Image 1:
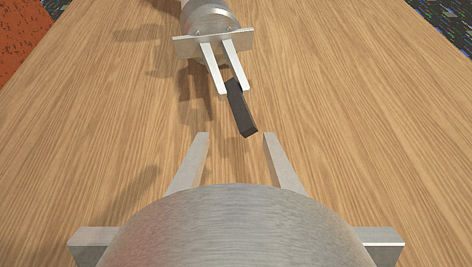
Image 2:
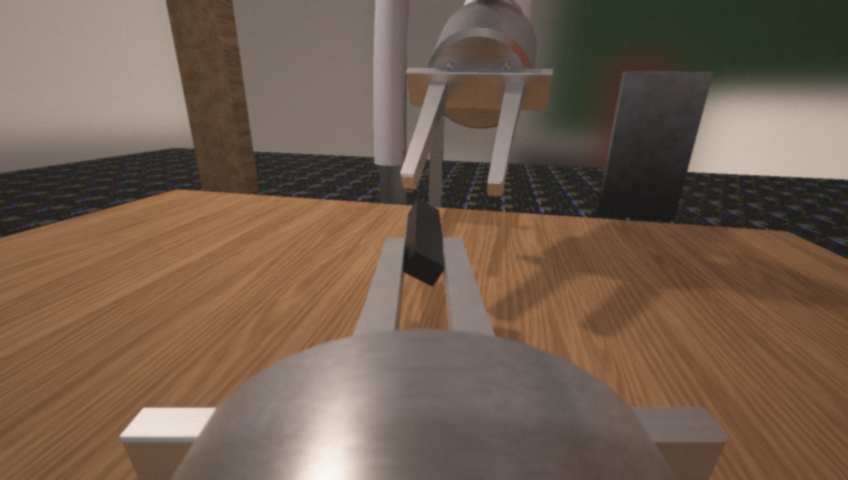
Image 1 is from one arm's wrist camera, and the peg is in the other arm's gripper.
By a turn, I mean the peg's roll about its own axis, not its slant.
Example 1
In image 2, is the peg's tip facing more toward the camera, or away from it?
away
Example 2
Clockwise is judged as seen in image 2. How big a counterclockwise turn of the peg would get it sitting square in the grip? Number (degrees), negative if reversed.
30
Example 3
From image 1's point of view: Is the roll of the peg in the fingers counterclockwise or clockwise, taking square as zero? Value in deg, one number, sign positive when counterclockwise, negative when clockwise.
30
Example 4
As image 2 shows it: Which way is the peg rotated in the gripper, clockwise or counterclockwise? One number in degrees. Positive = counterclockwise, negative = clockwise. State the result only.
-30
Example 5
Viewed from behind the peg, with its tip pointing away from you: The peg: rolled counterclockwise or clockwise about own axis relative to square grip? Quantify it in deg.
30° clockwise
